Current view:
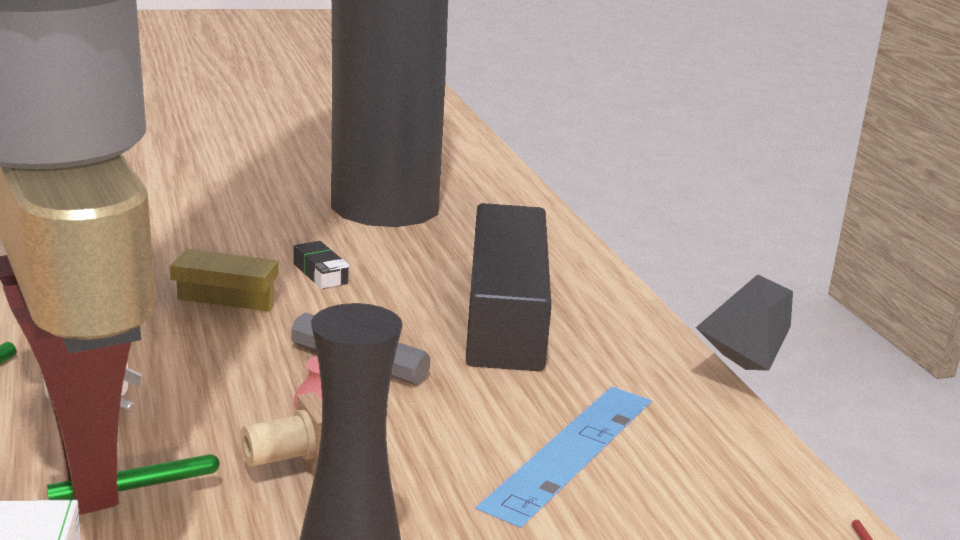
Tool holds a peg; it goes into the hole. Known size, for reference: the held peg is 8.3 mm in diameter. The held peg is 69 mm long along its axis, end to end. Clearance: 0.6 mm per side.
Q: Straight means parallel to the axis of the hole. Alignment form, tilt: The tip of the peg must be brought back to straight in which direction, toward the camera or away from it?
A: The tip must be brought back 2° away from the camera.
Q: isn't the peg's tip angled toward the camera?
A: yes
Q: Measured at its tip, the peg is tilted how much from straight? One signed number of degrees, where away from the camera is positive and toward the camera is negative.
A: -2°
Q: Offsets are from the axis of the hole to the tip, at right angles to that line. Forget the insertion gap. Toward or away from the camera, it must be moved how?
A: Toward the camera
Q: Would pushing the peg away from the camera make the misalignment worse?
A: Yes
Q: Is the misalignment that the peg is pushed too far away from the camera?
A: Yes
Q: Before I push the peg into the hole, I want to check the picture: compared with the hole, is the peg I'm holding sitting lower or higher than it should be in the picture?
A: lower
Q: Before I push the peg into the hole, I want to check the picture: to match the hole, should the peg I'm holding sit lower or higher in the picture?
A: higher
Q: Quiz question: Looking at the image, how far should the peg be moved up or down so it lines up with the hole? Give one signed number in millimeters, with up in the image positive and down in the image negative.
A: +4.1 mm
